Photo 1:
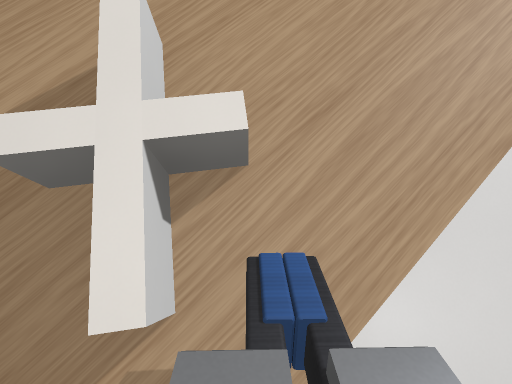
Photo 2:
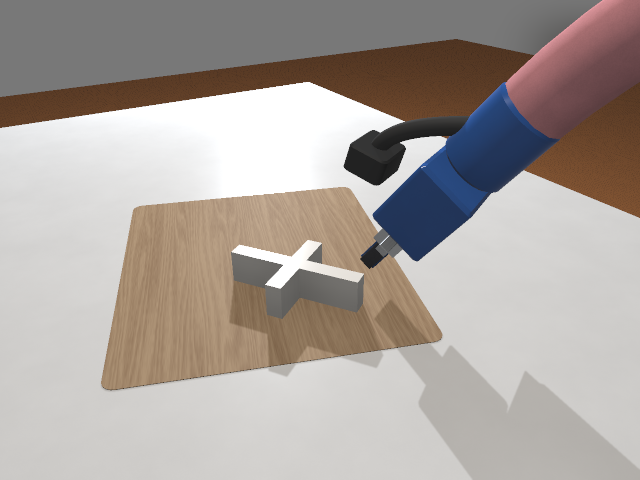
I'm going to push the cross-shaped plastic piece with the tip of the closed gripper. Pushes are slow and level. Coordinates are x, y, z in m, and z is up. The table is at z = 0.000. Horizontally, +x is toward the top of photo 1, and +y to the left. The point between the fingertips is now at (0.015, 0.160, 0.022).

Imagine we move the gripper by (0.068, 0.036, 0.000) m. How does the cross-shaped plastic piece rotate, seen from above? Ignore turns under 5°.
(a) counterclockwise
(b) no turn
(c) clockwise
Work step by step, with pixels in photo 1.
The push goes from (280, 274) to (179, 84).
In photo 1, it goes mostly up.
The center of mass is at (136, 144). Projected to the push's height, it's at (129, 134).
The push's line passes right of the center of mass.
Pushing up, right of the center of mass, turns it counterclockwise.
Answer: a
